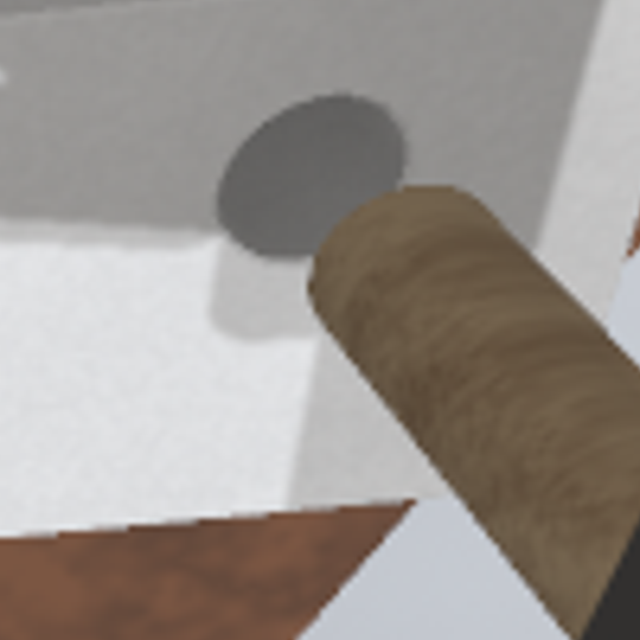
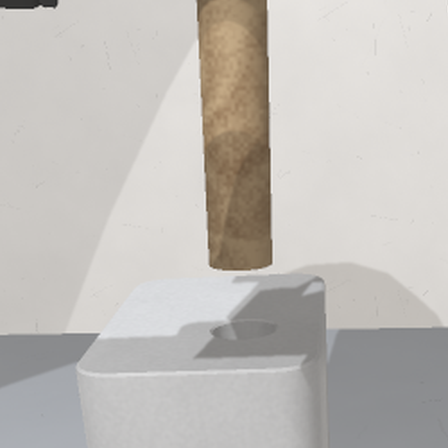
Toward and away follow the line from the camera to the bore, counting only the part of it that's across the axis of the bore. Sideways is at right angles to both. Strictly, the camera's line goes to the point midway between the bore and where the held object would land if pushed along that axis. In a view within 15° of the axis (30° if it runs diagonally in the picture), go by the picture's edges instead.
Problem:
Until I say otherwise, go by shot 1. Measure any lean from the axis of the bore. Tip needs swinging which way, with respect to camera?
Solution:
Toward the camera.
